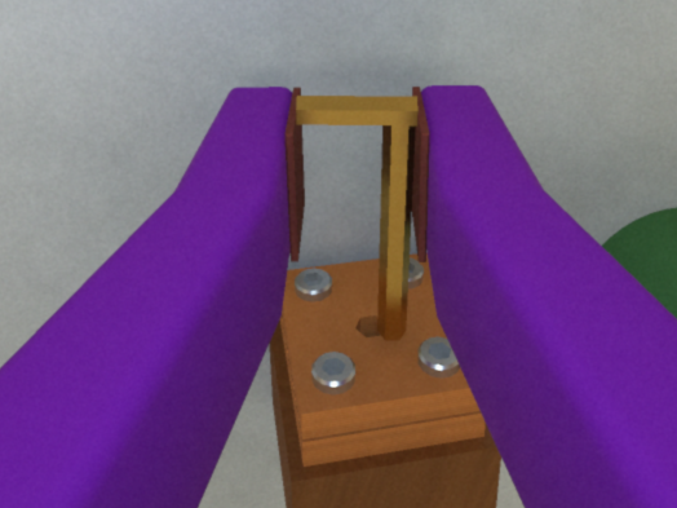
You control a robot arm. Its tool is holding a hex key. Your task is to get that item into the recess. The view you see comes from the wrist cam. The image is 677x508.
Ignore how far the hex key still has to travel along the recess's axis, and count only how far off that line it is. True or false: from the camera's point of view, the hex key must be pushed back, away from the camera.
True
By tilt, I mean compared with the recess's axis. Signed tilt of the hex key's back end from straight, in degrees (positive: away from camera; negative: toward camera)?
-2°
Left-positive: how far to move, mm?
3.2 mm
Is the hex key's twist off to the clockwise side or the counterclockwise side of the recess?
clockwise
